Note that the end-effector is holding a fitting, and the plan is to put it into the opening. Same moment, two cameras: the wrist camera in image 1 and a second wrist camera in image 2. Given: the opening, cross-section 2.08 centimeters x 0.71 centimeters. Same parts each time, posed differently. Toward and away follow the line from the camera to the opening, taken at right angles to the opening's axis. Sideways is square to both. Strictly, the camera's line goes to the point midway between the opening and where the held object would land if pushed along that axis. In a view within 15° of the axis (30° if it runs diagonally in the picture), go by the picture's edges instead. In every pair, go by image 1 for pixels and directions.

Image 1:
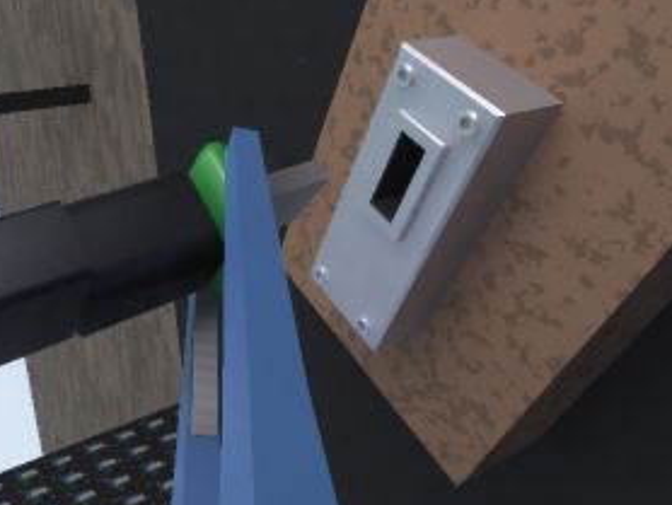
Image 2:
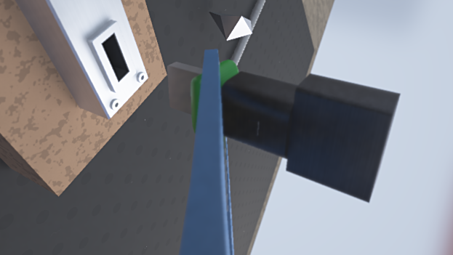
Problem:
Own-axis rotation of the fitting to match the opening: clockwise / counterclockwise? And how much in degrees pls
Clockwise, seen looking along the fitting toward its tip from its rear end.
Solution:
Counterclockwise, 19°
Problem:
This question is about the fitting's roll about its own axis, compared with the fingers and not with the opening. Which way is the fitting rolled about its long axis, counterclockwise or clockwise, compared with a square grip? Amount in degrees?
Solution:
Clockwise, 17°
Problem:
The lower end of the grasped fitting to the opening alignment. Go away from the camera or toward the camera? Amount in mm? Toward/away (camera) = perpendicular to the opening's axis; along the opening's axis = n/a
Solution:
Away, 4 mm
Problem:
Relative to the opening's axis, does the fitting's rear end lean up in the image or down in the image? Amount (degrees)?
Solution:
Down, 5°
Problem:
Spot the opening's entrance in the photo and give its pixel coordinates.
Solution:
(396, 178)
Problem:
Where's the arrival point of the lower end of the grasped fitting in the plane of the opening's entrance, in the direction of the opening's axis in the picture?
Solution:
(405, 167)
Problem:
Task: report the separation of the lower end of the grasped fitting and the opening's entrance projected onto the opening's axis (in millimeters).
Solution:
29 mm

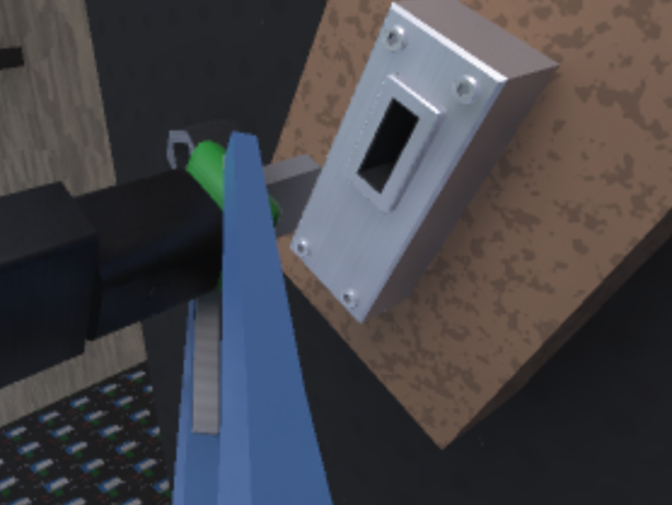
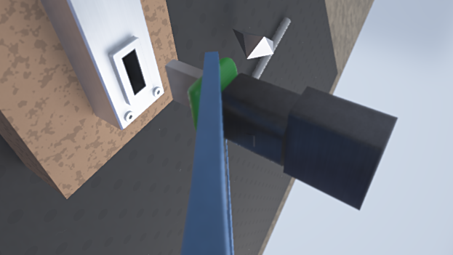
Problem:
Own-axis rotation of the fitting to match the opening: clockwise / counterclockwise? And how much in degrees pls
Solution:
0°
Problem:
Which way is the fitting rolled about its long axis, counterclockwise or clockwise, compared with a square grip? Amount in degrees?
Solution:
0°
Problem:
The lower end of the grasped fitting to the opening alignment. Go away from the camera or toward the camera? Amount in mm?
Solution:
Toward, 5 mm
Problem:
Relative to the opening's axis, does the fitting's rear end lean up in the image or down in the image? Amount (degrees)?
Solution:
0°
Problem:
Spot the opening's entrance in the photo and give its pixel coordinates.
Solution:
(386, 147)
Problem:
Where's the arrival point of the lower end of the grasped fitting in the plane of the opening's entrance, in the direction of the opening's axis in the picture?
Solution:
(376, 167)
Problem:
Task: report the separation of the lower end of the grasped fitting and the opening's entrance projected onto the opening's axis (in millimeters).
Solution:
23 mm

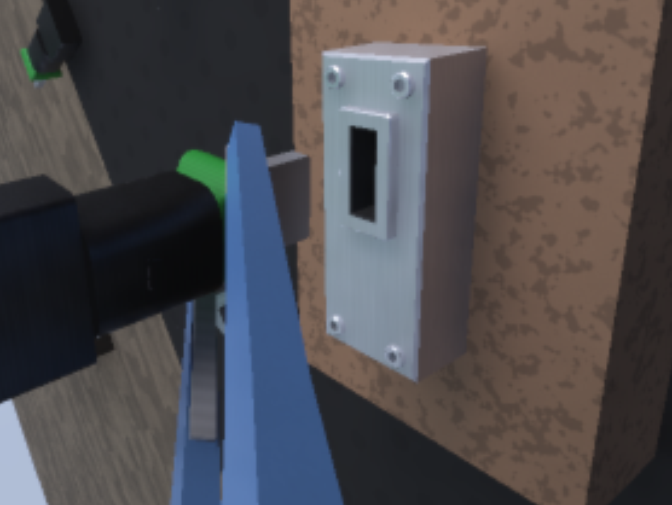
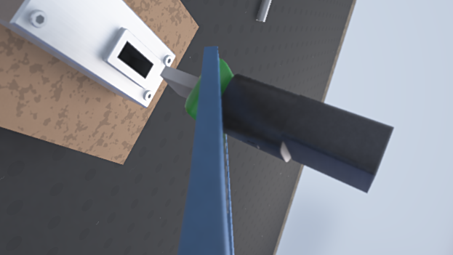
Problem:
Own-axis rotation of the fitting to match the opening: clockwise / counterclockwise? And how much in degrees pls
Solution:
Counterclockwise, 3°
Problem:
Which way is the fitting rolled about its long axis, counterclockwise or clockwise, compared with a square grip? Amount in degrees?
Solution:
Counterclockwise, 25°
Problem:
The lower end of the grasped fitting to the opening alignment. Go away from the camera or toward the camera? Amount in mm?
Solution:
Away, 2 mm
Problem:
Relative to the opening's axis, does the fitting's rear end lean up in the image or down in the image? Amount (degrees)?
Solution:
0°
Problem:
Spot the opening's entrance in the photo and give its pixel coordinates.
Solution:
(362, 174)
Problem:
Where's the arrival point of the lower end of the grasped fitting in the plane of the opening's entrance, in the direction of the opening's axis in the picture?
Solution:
(369, 172)
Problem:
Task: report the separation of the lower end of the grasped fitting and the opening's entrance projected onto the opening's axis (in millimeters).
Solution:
20 mm

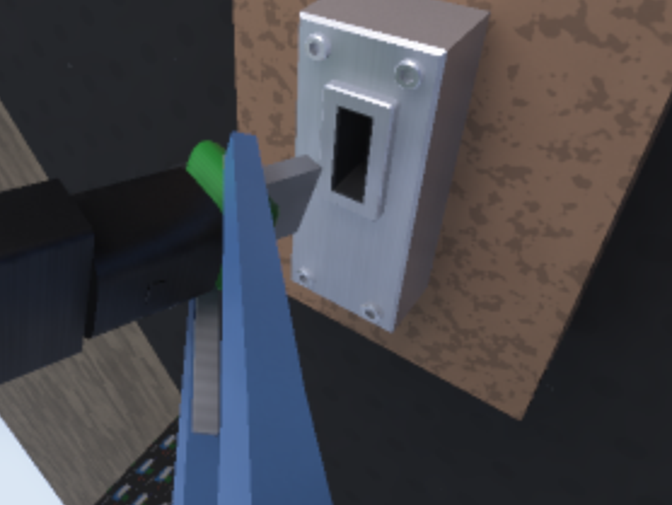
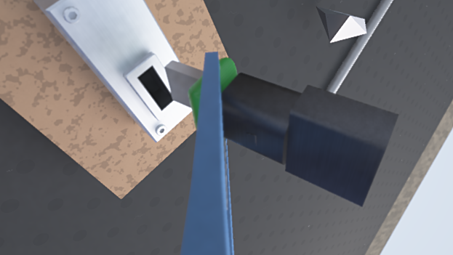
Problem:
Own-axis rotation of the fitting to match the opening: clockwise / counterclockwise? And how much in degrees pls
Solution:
Counterclockwise, 11°
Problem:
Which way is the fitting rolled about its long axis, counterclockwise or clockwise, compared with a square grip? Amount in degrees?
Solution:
Counterclockwise, 1°
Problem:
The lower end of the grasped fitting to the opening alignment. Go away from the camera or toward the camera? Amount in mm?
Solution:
Toward, 8 mm
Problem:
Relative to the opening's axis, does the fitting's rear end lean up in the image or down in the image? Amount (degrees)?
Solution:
Up, 19°
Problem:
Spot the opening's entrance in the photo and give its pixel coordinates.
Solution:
(350, 156)
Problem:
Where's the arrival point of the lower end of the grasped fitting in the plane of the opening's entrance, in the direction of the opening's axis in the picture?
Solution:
(328, 171)
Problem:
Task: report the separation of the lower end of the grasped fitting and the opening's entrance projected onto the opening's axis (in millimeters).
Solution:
10 mm
